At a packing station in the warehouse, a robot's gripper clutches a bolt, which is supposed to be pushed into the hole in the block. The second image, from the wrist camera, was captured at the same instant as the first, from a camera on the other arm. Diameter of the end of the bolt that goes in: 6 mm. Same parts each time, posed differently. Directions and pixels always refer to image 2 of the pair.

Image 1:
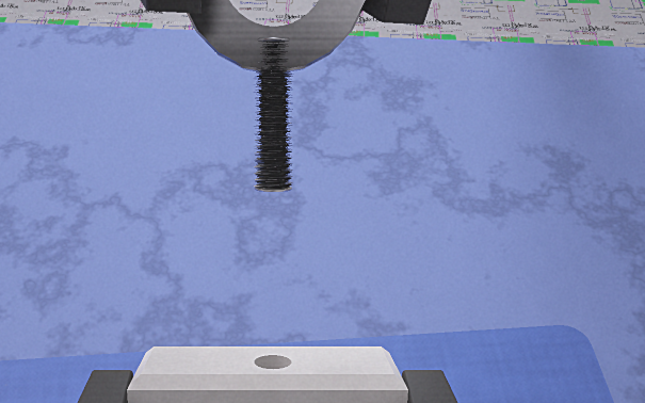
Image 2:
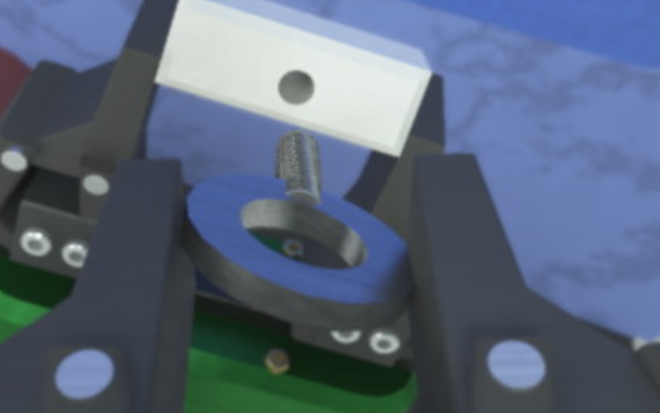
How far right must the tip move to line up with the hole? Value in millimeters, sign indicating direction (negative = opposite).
0.0
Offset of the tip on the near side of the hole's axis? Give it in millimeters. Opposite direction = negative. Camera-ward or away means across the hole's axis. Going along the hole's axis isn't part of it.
0.0
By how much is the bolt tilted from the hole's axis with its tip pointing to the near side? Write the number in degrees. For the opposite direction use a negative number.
0
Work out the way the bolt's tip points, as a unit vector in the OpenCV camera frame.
[-0.02, -0.29, 0.96]

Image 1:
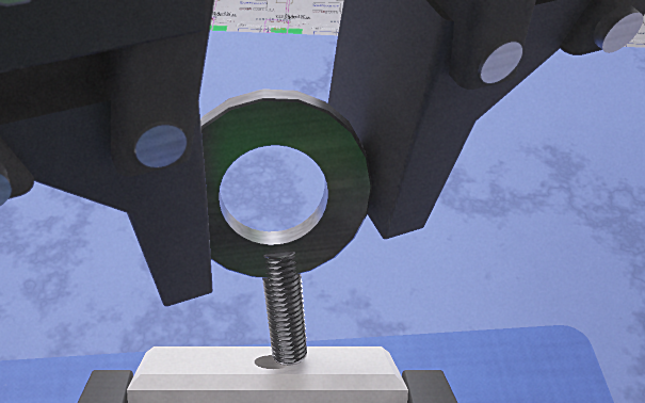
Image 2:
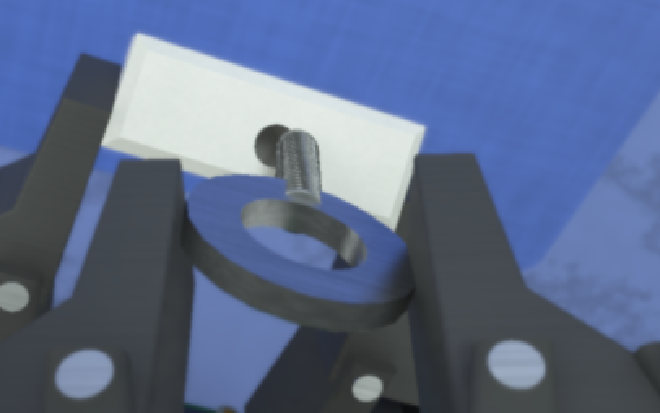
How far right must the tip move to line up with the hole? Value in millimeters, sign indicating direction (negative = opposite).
-2.9
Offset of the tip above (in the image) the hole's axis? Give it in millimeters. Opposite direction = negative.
-0.3
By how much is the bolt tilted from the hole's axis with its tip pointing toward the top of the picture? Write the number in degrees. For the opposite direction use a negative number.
17
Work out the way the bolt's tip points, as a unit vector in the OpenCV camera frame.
[-0.02, -0.29, 0.96]
